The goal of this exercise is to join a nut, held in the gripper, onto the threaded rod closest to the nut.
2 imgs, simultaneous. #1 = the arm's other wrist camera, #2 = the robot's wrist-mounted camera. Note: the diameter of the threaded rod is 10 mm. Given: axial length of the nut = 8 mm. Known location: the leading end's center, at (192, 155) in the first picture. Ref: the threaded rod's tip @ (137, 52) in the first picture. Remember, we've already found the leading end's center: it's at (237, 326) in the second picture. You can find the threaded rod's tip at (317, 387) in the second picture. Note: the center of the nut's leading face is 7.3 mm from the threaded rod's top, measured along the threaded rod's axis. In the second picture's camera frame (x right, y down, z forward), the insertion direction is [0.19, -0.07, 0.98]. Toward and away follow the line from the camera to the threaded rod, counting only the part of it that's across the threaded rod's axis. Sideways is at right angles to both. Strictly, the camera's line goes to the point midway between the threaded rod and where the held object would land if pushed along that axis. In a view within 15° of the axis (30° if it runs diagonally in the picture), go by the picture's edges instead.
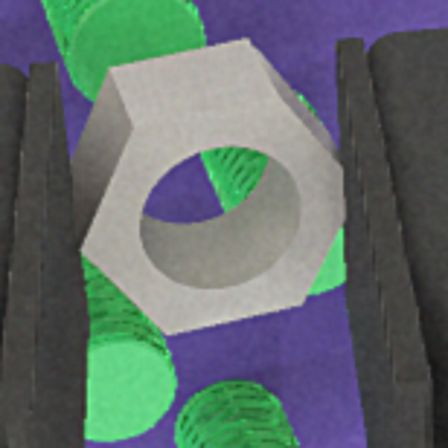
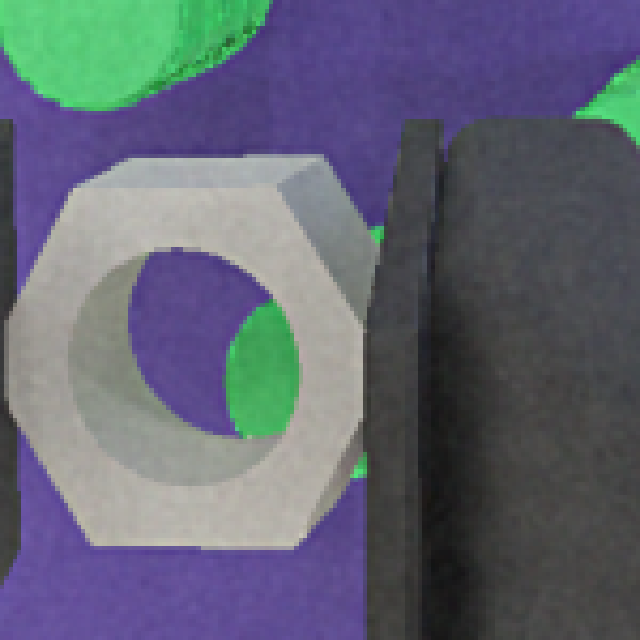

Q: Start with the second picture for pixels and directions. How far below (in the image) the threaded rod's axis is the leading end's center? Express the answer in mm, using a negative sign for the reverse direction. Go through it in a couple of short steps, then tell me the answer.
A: Leading end at (237, 326), threaded rod at (317, 387)
Gap along the axis ≈ 7.3 mm
Pushed straight on, it lands at (279, 293)
Its miss has a component of 92.2 px up in the image
Scale that way ≈ 20.14 px/mm
Offset = 92.2 / 20.14 = 4.6 mm
Final answer: -4.6

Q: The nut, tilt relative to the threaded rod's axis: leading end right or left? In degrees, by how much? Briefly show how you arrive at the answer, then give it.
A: Leading end at (237, 326)
10 mm back along its center line: (172, 376)
If it were straight, that would be at (172, 376)
The difference has a component of 0.0 px right
At about 22.09 px/mm, that's 0.0 / 22.09 = 0.0 mm
Its back end leans asin(0.0 / 10) = 0° that way
Final answer: 0°
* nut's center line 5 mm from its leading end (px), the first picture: (209, 192)
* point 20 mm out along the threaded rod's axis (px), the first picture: (201, 196)
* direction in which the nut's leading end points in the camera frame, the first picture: [-0.21, -0.56, 0.80]
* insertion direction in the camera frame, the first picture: [-0.21, -0.56, 0.80]
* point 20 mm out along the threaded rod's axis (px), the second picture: (197, 498)
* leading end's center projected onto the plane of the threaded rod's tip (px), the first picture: (170, 106)
